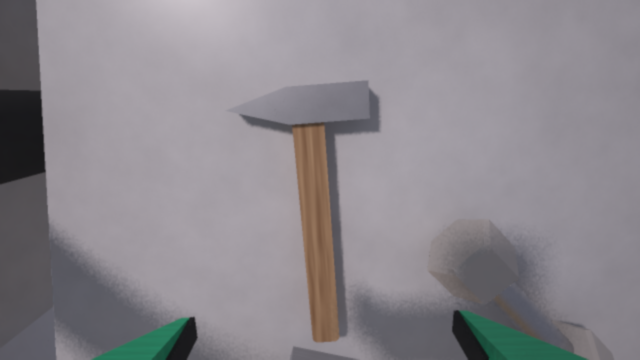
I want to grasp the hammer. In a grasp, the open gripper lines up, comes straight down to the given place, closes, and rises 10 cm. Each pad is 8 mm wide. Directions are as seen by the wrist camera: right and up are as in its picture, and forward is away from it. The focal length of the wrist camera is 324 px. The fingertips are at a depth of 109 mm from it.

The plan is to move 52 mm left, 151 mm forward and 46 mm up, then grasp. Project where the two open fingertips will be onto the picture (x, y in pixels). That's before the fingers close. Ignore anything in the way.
[203, 184] and [310, 181]

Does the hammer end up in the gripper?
No
